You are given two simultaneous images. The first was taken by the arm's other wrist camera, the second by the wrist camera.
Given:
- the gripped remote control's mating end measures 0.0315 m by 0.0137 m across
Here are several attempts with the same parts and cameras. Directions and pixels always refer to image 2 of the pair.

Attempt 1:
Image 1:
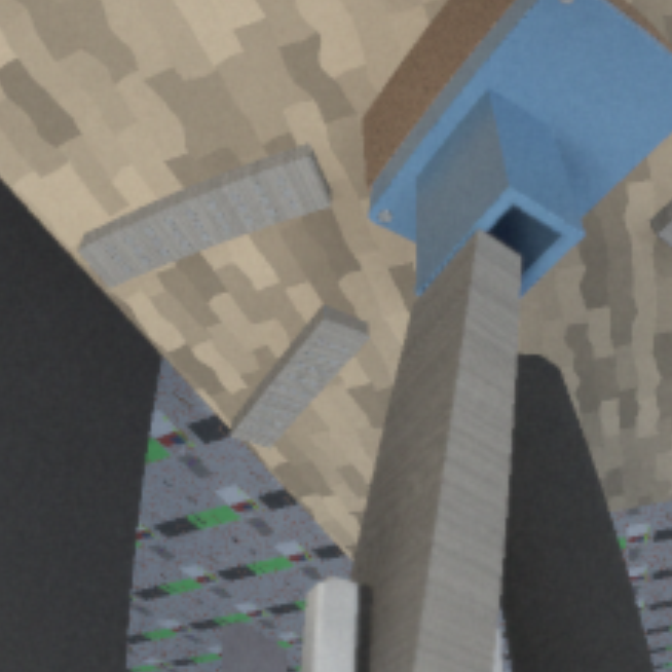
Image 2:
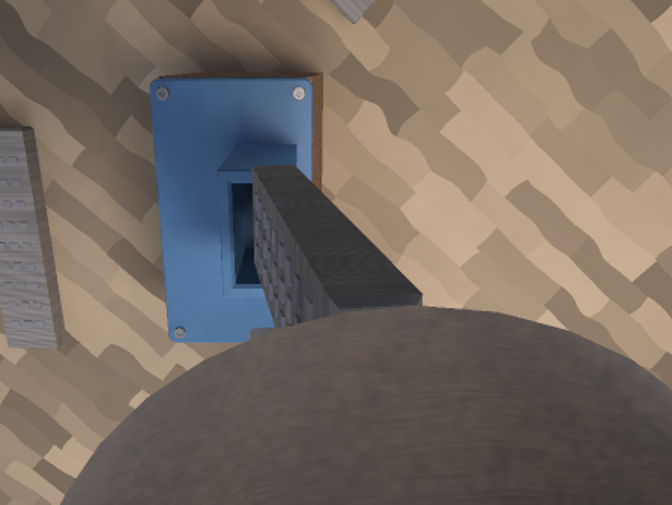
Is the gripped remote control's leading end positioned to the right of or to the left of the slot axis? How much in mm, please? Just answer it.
Right, 5.3 mm
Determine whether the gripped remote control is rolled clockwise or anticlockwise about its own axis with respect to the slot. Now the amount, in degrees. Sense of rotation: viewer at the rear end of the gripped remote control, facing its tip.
0°
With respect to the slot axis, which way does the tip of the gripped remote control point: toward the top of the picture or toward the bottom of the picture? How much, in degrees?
0°
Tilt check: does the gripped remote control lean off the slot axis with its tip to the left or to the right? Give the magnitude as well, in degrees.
Left, 9°
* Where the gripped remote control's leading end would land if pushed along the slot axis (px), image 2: [274, 212]
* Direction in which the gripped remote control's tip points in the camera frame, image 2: [-0.15, -0.37, 0.92]

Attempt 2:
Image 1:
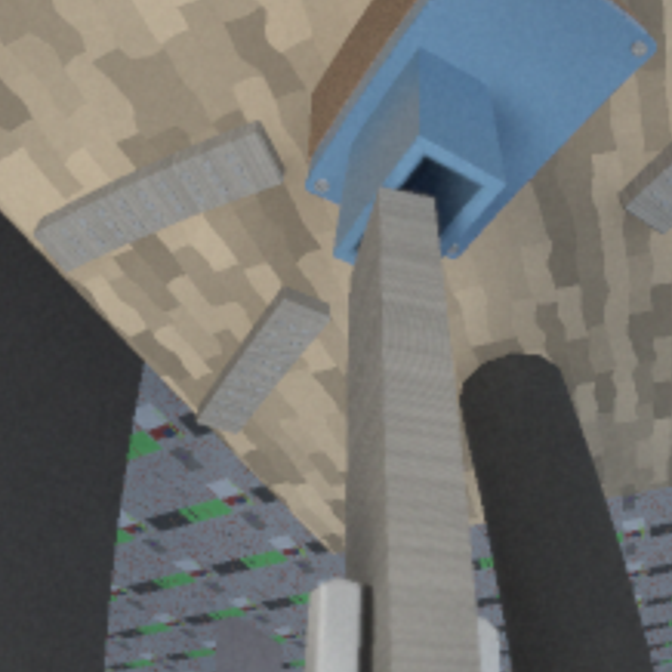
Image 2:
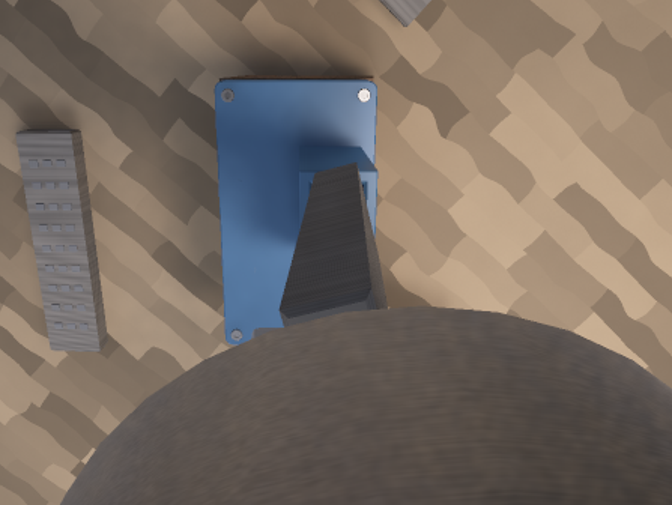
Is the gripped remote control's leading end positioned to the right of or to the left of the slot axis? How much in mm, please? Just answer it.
Right, 3.1 mm
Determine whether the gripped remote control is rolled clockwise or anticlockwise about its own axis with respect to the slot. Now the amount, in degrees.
Anticlockwise, 15°
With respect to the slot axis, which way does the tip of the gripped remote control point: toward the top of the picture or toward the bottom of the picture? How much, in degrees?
0°
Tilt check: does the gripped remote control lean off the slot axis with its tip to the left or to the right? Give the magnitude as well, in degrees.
Right, 3°
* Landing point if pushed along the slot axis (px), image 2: [347, 213]
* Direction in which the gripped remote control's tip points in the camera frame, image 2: [0.06, -0.37, 0.93]
